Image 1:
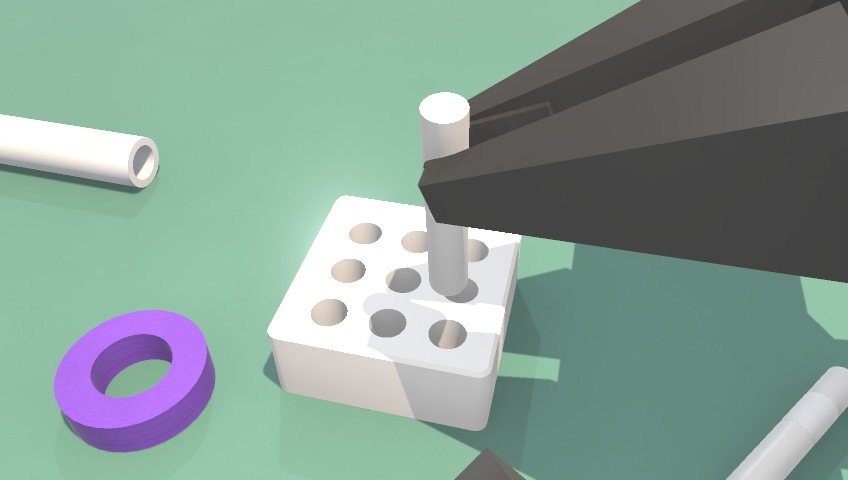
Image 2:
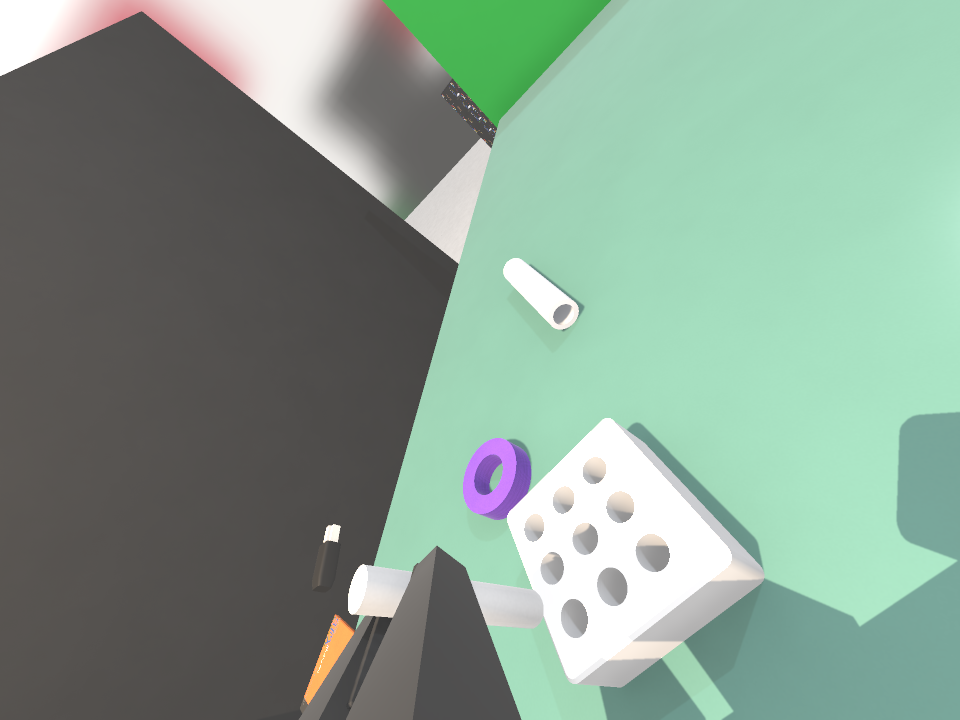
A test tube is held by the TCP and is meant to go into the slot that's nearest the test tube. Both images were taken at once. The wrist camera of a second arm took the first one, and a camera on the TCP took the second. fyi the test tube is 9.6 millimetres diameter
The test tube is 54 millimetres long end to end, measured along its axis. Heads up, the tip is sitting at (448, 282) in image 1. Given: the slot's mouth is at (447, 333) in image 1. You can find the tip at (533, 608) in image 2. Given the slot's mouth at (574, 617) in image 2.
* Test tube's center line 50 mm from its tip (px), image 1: (444, 125)
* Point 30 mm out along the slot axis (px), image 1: (449, 253)
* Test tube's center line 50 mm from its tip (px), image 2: (375, 590)
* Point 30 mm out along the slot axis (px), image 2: (509, 603)
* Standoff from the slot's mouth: 19.9 mm
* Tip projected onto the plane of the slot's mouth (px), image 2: (574, 617)
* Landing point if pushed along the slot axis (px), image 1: (447, 333)
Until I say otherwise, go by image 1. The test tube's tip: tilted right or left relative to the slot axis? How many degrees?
Right, 1°
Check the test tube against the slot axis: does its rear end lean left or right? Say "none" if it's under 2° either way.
none
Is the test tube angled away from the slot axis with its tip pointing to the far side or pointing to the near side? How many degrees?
Far side, 6°
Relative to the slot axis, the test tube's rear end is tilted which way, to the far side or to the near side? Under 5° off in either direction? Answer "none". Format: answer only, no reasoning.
Near side
